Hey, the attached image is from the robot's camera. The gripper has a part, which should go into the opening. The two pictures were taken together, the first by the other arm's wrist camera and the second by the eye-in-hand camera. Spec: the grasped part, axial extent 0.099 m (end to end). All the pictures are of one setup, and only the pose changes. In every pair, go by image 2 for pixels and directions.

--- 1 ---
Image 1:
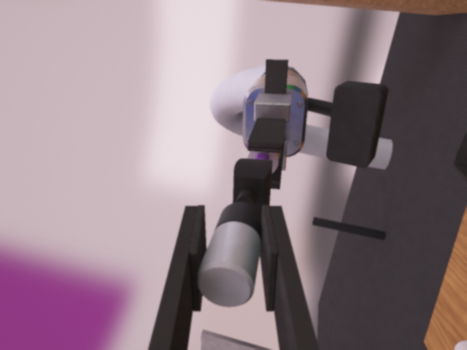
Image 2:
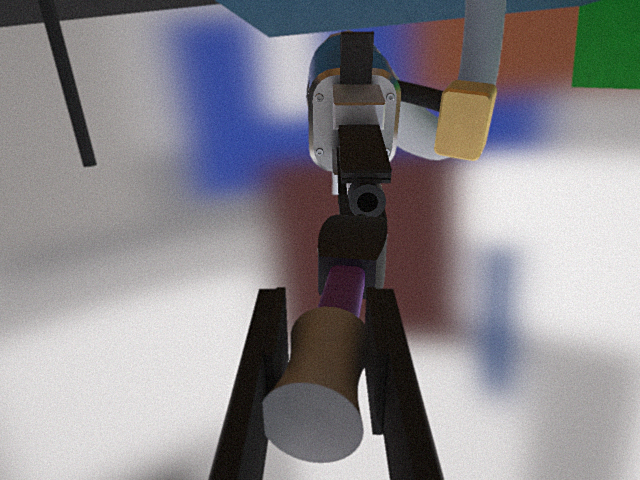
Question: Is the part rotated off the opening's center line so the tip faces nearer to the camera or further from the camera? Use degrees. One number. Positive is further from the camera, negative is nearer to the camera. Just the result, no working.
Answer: 2.7

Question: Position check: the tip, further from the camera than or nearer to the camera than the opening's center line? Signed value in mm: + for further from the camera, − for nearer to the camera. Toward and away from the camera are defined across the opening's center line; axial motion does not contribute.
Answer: 1

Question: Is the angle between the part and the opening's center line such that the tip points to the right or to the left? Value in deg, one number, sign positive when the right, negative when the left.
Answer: 9.0

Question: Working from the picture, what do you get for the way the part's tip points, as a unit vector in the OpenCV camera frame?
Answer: [0.17, -0.40, 0.90]

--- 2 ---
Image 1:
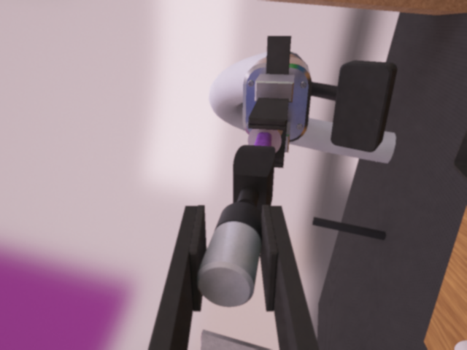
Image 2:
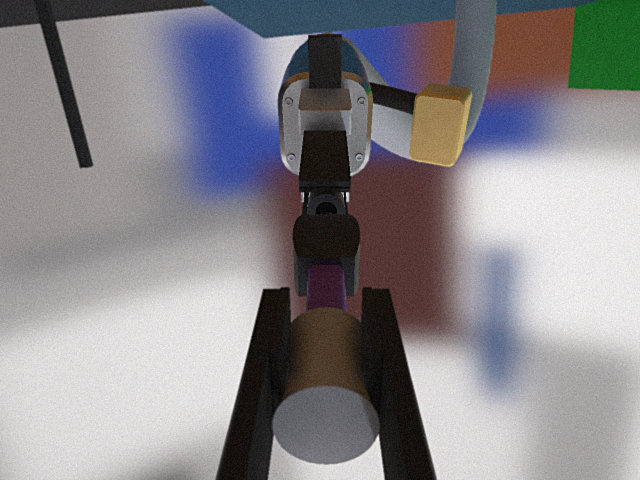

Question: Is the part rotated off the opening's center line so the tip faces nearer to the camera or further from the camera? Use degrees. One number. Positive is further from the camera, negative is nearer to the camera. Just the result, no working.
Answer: 0.1

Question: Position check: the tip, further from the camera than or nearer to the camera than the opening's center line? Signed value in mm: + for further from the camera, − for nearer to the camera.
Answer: 0

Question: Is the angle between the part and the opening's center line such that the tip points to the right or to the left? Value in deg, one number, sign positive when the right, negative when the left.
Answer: 0.1

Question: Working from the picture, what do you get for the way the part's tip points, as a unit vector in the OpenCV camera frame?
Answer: [0.01, -0.41, 0.91]
